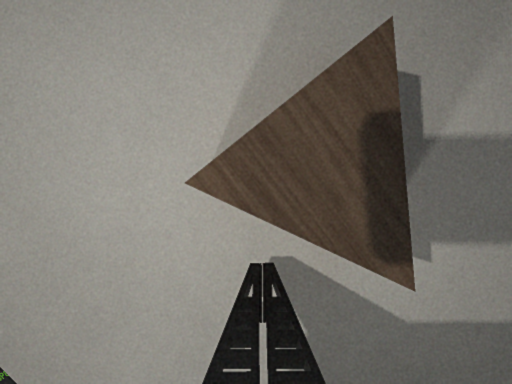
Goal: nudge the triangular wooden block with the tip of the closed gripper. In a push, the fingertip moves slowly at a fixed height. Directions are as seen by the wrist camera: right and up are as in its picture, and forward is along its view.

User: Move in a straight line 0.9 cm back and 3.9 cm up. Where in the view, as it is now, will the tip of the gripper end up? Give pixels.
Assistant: [263, 162]

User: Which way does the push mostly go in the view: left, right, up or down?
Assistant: up

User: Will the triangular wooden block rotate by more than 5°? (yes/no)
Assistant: yes

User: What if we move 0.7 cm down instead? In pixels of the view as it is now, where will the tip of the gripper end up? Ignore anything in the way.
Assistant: [262, 285]

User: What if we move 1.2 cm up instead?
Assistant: [262, 235]

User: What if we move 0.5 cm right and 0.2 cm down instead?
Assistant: [275, 273]
